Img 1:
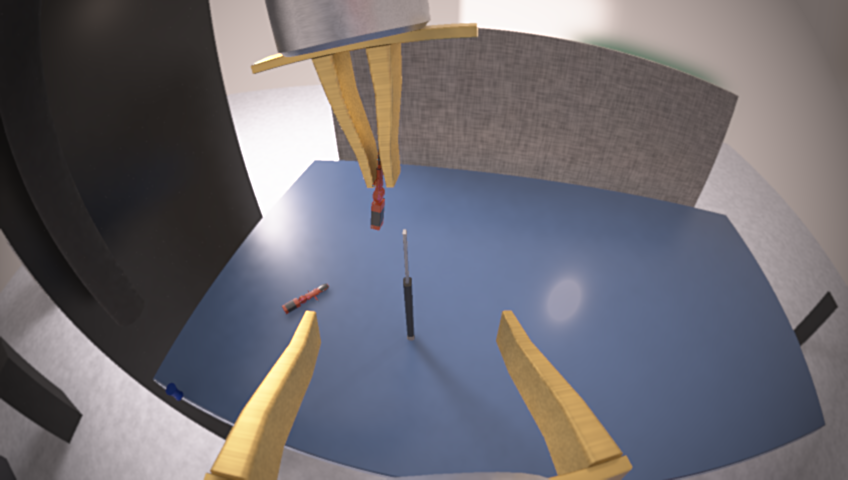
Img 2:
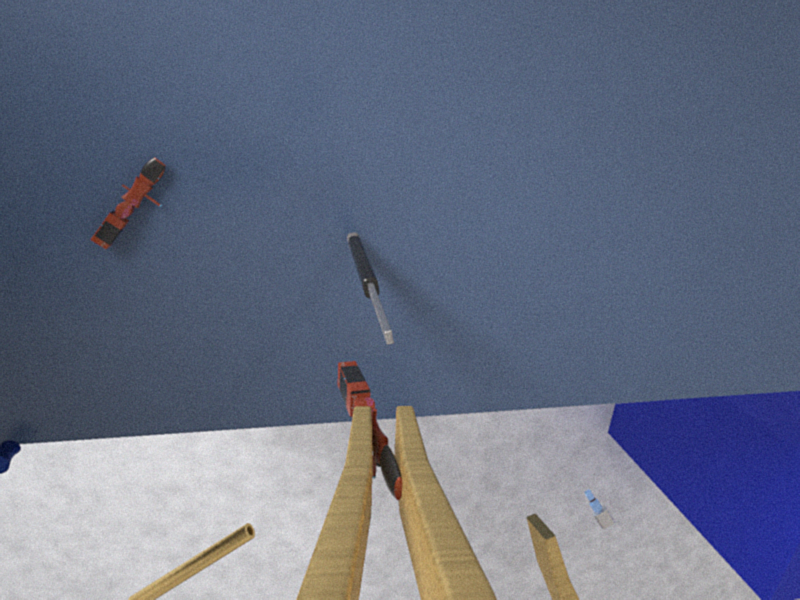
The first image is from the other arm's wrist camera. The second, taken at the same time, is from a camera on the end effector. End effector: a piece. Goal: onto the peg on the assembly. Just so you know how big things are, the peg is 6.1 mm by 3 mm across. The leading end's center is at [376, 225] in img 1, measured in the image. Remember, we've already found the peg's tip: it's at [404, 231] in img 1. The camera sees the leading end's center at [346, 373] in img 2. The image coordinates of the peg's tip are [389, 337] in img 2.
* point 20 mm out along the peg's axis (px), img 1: [403, 210]
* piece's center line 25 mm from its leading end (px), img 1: [378, 197]
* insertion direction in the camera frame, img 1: [0.00, 0.75, 0.67]
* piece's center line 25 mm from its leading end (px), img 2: [362, 408]
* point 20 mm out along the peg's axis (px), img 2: [398, 362]
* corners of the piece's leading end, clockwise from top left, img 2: [338, 362], [356, 360], [354, 383], [337, 385]
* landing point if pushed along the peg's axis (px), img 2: [344, 359]
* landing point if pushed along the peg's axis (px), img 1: [378, 236]

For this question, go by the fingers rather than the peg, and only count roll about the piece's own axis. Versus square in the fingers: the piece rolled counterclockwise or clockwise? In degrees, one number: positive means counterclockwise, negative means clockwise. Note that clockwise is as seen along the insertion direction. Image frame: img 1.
-2

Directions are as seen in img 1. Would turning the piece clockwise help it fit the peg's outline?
No.

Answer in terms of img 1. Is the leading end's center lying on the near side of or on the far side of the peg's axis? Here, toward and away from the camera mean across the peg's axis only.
near side

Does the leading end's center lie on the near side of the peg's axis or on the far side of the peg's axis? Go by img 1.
near side

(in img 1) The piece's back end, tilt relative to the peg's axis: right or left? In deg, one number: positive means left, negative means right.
-8

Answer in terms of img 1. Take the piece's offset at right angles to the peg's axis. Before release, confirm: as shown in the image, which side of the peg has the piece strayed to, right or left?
Left

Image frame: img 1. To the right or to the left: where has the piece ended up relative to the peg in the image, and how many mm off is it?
To the left, 20.0 mm

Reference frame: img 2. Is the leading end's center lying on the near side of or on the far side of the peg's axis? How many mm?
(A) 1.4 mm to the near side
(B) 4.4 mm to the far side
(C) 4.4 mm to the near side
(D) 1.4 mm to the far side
B

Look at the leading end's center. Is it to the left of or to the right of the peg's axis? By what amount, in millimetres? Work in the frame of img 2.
19.8 mm left

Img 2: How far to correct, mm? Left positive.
-19.8 mm
